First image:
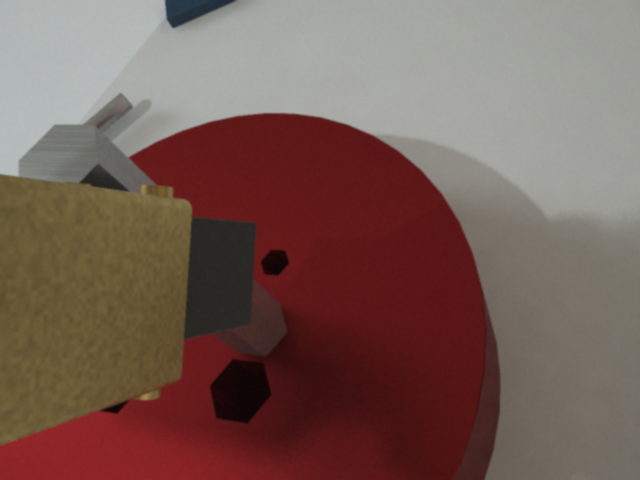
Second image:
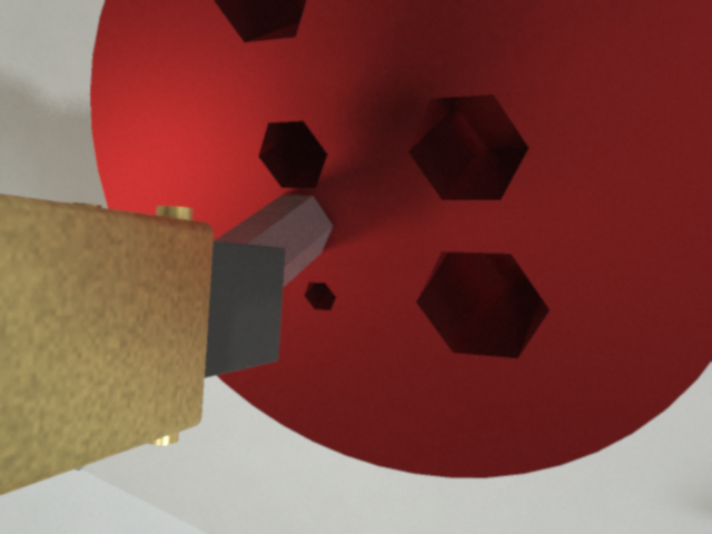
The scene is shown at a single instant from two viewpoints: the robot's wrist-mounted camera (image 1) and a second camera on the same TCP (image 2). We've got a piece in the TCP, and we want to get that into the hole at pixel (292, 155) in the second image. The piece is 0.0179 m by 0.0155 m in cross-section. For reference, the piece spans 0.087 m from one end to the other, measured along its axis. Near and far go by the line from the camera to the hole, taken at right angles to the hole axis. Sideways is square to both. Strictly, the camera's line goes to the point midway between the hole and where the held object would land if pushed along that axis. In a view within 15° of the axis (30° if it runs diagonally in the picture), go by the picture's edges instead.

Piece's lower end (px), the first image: [259, 328]
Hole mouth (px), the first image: [240, 390]
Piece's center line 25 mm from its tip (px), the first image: [219, 295]
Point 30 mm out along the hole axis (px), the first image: [186, 353]
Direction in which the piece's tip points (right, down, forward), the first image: [0.32, 0.44, 0.84]
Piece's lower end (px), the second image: [301, 224]
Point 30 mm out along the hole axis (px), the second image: [227, 200]
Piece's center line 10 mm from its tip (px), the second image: [282, 239]
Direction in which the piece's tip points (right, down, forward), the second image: [0.39, -0.41, 0.82]
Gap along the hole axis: 0.5 mm
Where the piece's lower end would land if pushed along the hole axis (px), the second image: [302, 223]
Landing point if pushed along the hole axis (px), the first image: [259, 328]
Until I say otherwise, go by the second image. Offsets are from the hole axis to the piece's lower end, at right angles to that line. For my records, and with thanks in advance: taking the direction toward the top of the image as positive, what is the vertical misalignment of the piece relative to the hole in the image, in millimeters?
-14.7 mm
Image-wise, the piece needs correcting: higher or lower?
Higher
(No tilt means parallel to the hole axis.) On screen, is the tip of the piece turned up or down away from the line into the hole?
down
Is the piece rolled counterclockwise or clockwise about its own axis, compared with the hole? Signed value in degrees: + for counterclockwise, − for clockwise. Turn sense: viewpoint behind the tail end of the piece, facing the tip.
-1.7
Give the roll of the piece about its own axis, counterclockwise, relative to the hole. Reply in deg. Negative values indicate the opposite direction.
-1.7
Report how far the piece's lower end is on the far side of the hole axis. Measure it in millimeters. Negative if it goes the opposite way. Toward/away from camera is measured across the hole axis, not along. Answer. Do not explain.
10.5
